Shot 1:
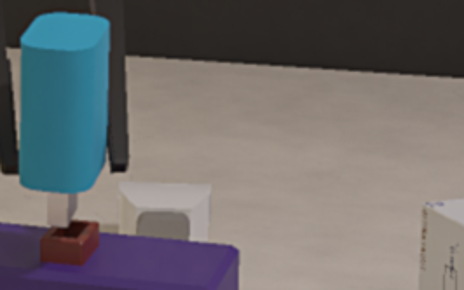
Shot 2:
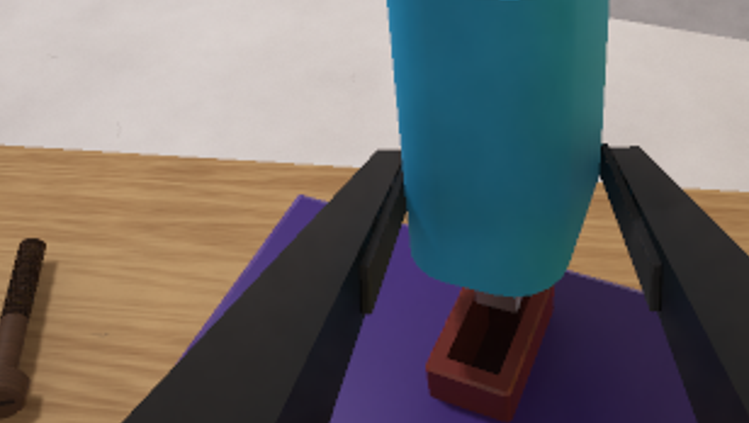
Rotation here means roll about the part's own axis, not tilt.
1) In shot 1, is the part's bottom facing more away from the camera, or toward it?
away
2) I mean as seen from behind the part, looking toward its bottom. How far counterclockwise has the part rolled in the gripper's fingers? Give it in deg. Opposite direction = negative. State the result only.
-18
